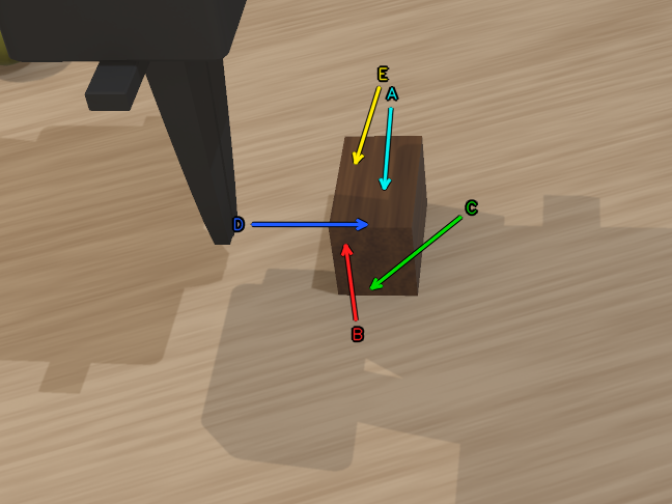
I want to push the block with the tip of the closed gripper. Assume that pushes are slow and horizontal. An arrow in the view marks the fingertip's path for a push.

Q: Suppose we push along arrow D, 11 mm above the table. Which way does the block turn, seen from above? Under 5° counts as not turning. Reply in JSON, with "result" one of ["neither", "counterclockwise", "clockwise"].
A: {"result": "neither"}
